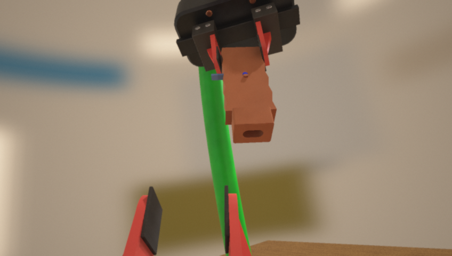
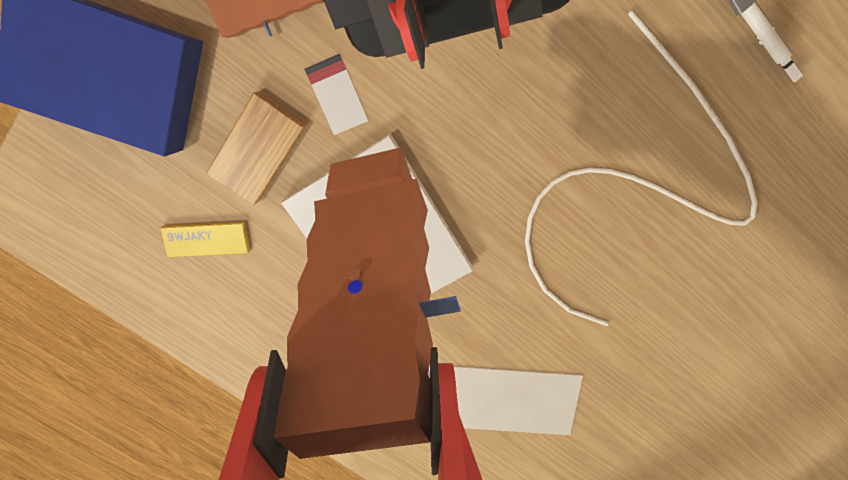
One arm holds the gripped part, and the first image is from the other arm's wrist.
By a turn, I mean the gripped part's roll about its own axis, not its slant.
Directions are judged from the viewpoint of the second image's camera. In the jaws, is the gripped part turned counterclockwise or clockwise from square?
counterclockwise

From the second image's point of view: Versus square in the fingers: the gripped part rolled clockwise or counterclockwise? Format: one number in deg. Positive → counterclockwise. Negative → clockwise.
+16

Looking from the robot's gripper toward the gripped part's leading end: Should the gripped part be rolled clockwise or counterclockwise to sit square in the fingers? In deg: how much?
clockwise, 16 degrees

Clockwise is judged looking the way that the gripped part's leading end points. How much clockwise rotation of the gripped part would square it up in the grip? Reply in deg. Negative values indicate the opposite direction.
+16
